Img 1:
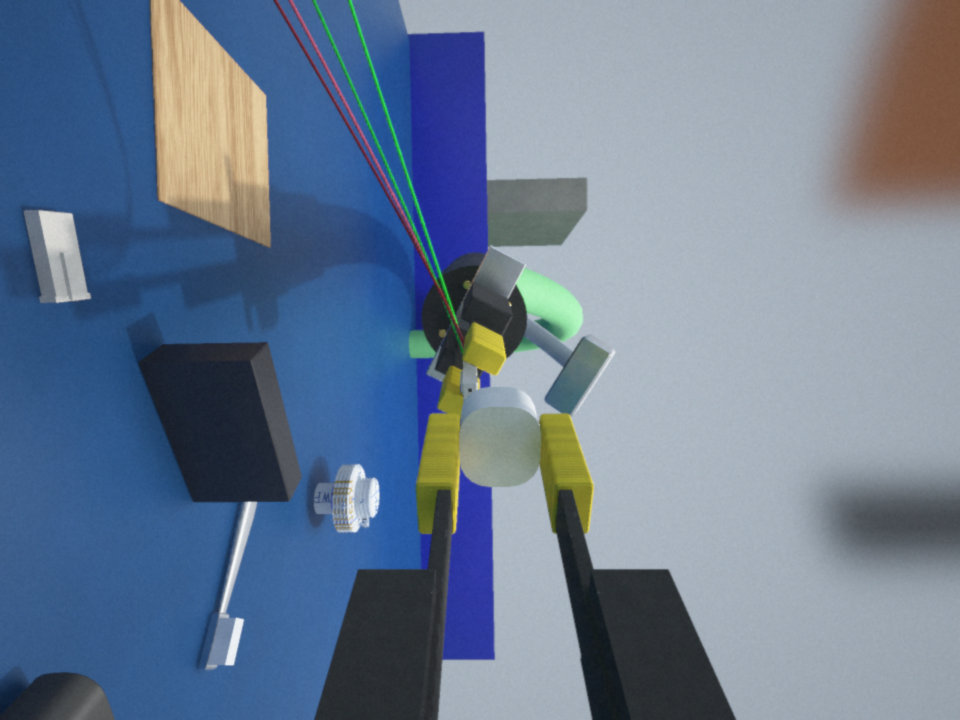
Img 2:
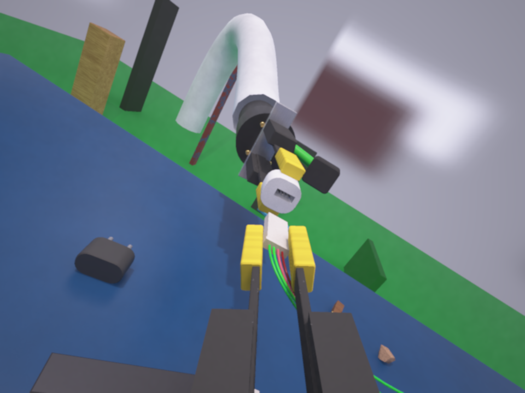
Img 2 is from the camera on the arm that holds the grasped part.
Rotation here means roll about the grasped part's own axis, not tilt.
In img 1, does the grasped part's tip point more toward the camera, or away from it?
toward

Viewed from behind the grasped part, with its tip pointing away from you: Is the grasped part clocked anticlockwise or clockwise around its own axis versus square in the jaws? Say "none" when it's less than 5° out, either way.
clockwise

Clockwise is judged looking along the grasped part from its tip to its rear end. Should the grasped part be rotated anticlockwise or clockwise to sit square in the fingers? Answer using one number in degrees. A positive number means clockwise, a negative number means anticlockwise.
+30

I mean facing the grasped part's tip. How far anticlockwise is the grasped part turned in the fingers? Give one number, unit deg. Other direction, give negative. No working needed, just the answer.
+30
